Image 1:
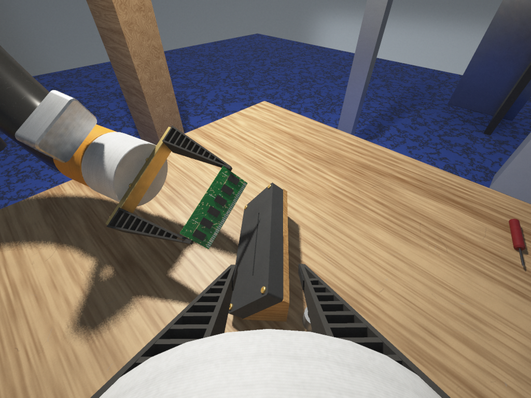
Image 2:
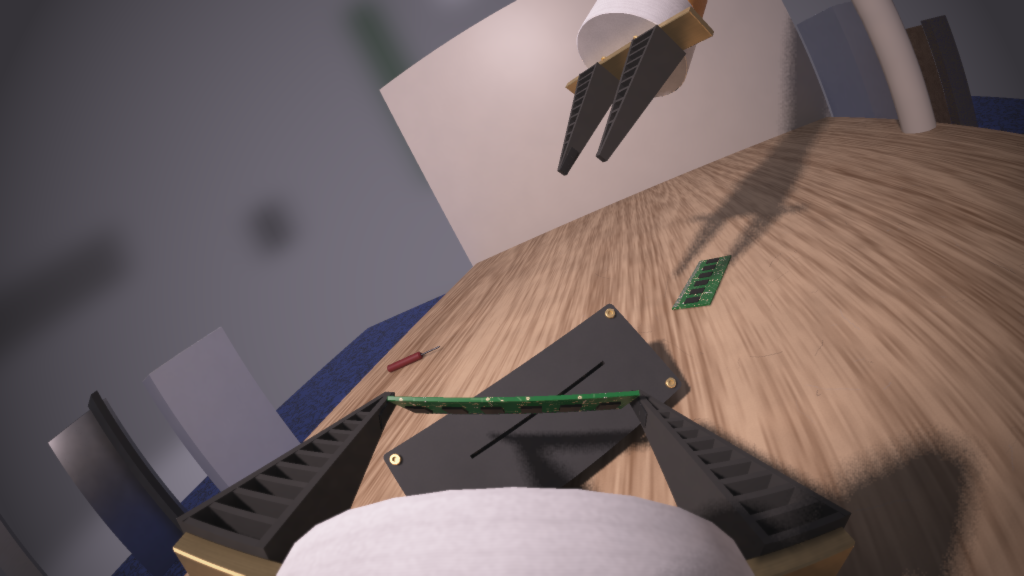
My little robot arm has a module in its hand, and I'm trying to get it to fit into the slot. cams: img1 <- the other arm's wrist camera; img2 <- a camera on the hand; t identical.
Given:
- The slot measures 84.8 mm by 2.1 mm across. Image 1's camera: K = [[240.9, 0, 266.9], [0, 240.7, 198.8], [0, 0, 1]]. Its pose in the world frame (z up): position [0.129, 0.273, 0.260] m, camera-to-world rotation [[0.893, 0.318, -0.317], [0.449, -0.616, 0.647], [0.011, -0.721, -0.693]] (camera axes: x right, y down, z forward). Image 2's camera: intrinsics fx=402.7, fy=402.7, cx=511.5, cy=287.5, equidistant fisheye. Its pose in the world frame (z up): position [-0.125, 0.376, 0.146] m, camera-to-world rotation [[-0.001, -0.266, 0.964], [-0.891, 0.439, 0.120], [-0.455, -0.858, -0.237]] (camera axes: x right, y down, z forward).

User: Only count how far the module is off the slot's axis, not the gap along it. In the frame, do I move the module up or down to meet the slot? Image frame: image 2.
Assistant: up
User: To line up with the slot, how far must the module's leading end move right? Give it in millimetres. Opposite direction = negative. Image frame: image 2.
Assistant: 12
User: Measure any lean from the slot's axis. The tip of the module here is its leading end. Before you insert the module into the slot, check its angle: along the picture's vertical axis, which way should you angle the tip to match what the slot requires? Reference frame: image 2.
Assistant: Down
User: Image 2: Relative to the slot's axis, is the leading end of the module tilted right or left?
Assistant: right
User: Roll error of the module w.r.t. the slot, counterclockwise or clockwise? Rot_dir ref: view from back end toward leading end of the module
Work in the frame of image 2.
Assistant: clockwise
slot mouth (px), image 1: (256, 240)
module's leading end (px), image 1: (229, 214)
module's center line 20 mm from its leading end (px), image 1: (213, 205)
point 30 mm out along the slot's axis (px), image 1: (233, 229)
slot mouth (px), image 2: (540, 409)
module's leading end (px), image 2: (517, 412)
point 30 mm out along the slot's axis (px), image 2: (545, 394)
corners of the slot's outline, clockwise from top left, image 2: (472, 453), (600, 362), (603, 365), (474, 457)
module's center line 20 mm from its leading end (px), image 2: (513, 405)
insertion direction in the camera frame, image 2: [0.00, 0.49, 0.87]
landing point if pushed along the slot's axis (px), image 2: (516, 427)
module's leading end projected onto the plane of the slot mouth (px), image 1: (256, 230)
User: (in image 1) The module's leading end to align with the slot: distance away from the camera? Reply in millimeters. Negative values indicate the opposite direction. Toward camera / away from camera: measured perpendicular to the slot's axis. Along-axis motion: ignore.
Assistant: -11
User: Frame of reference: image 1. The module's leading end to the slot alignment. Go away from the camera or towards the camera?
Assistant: towards
